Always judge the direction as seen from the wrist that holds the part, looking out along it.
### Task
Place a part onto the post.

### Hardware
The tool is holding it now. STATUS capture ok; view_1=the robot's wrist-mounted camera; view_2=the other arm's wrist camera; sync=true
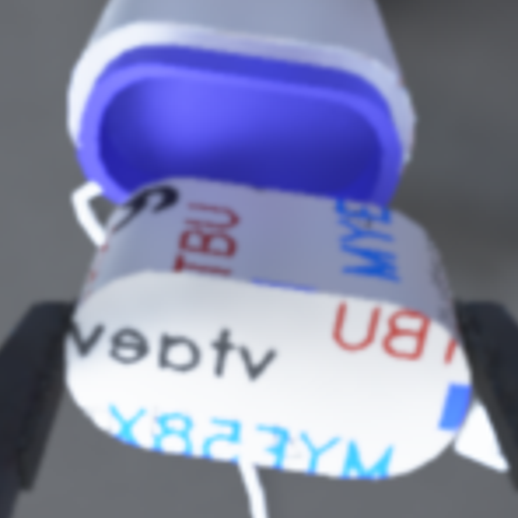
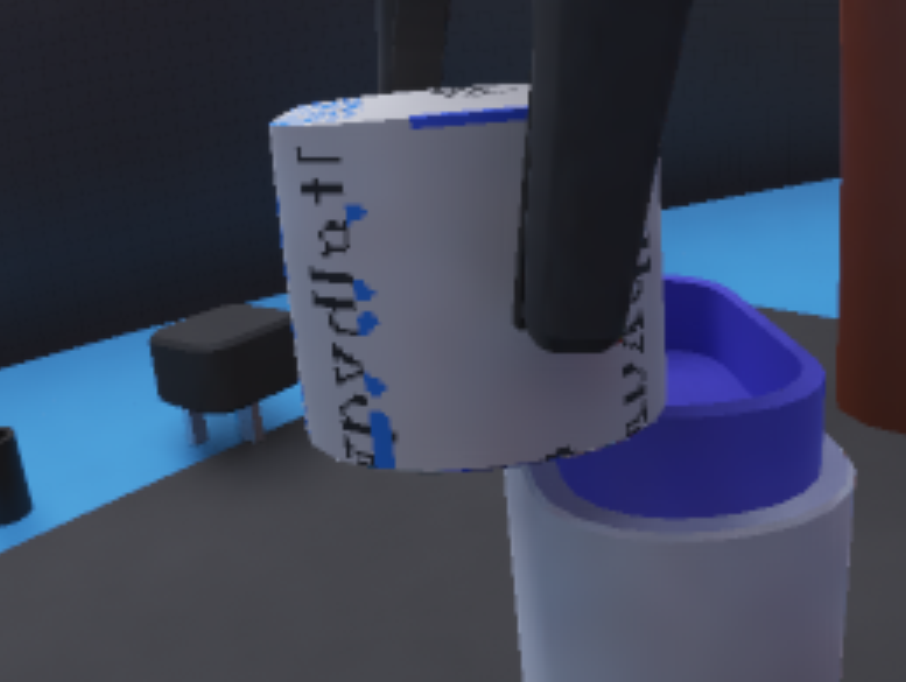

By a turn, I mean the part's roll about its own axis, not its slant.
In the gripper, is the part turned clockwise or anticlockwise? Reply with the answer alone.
clockwise
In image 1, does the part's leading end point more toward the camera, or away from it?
away
